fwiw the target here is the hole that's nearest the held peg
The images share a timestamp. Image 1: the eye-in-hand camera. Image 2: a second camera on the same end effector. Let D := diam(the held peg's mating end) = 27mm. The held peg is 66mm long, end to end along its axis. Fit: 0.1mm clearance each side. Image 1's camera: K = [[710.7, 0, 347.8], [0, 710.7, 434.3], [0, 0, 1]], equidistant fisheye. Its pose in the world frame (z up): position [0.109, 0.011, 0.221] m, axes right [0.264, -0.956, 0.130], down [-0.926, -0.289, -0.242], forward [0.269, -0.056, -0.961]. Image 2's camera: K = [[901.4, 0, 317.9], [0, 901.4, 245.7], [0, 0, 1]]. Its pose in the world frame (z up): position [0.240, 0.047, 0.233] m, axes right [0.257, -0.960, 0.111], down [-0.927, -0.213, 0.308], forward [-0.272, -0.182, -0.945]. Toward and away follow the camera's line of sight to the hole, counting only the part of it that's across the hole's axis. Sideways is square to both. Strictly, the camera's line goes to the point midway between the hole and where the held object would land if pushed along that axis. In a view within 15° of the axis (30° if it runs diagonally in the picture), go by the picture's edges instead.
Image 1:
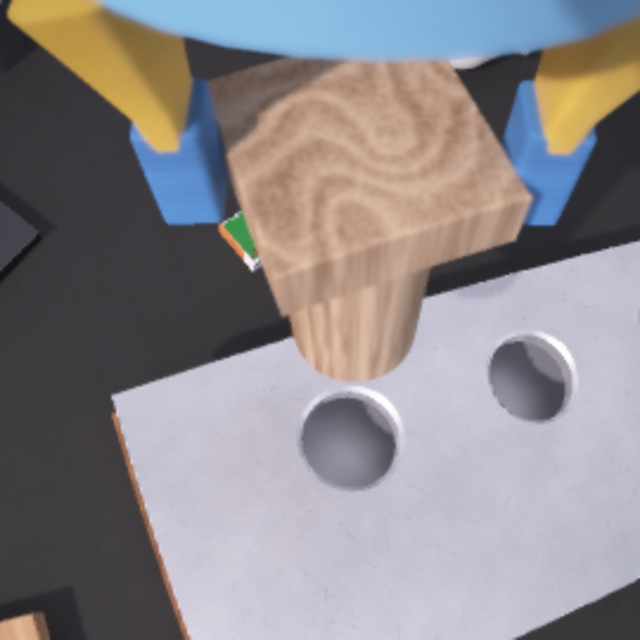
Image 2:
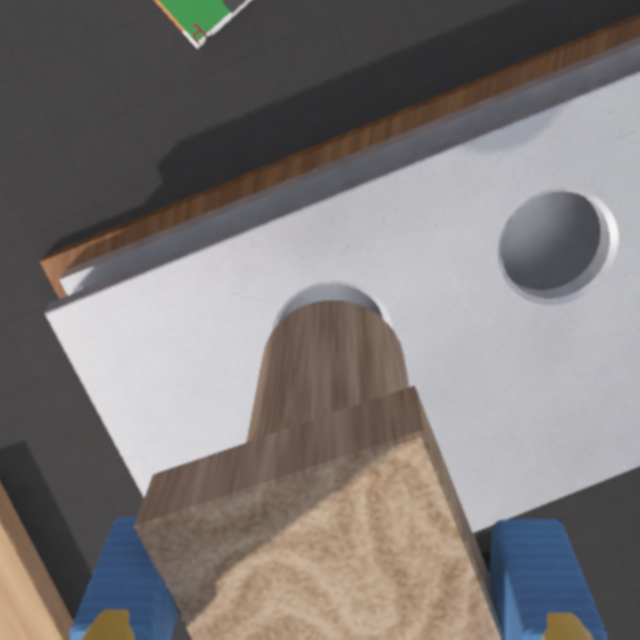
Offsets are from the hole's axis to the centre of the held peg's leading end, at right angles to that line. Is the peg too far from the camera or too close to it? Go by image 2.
Too close to the camera, by 15.3 mm.

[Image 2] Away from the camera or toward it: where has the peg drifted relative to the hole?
Toward it

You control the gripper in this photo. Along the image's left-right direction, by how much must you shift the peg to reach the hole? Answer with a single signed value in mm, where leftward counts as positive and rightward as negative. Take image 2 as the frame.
-1.5 mm

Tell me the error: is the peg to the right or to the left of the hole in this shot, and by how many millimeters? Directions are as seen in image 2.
To the left, 1.5 millimeters

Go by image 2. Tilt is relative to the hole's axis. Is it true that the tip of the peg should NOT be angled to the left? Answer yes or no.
no

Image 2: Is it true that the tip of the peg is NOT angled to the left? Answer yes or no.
yes

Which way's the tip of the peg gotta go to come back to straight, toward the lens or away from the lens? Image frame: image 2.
Toward

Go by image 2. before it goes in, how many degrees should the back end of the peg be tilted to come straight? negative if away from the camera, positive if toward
-2.7°
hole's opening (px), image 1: [351, 437]
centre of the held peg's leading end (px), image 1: [354, 323]
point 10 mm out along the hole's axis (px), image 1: [356, 428]
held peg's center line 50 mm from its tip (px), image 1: [356, 194]
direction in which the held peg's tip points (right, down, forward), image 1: [0.00, 0.26, 0.97]
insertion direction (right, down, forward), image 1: [-0.13, 0.24, 0.96]
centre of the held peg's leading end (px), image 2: [333, 367]
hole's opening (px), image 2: [332, 338]
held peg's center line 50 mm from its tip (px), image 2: [331, 524]
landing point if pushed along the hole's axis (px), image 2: [309, 283]
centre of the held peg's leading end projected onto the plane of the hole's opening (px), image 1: [331, 386]

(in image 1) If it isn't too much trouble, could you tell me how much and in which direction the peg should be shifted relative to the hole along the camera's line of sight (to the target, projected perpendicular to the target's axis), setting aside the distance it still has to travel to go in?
11.1 mm toward the camera

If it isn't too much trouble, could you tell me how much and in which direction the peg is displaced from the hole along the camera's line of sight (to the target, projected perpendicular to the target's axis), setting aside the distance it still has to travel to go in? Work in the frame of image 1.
11.1 mm away from the camera
